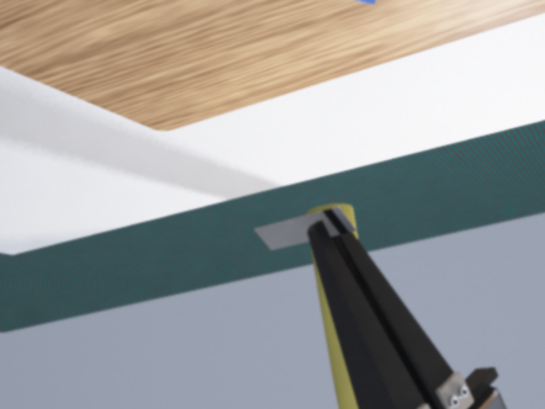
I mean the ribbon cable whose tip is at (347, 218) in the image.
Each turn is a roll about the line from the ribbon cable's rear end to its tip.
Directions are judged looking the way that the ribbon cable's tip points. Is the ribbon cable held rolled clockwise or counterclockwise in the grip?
Clockwise
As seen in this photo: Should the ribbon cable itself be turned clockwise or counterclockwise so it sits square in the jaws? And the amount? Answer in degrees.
16° clockwise
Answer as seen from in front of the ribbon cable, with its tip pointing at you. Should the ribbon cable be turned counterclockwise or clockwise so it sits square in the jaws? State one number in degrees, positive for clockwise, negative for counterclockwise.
16
